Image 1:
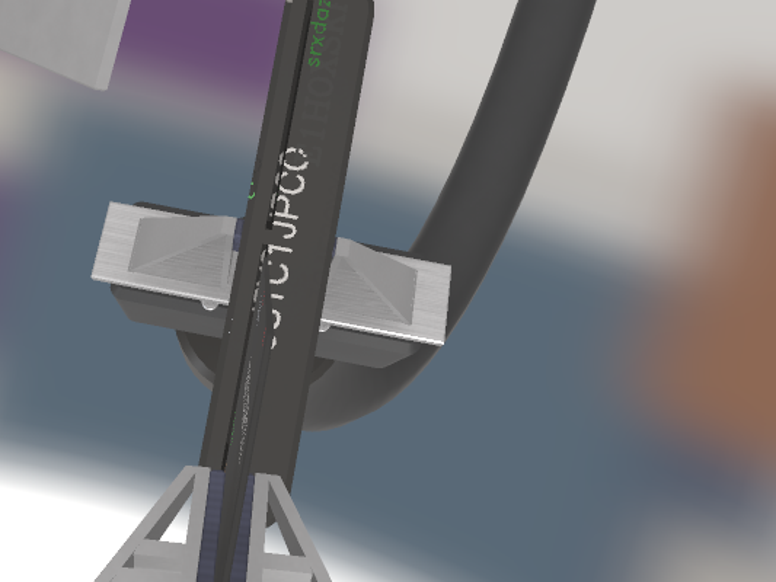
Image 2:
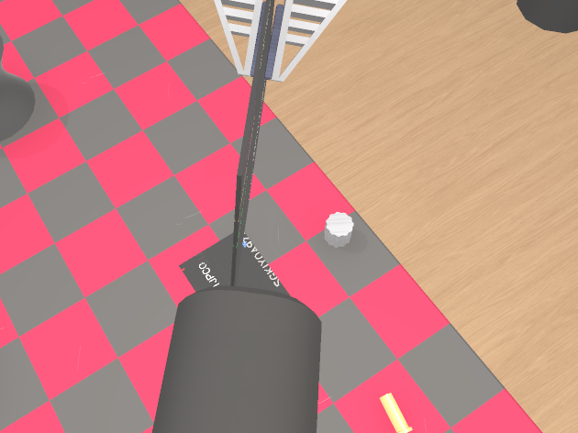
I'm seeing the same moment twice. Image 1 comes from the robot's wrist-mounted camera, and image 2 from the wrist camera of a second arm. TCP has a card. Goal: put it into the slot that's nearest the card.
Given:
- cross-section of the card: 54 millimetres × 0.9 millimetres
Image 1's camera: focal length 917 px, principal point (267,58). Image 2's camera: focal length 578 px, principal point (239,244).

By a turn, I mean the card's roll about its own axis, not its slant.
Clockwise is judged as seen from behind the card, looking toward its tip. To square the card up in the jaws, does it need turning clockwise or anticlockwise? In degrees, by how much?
Anticlockwise, 4°
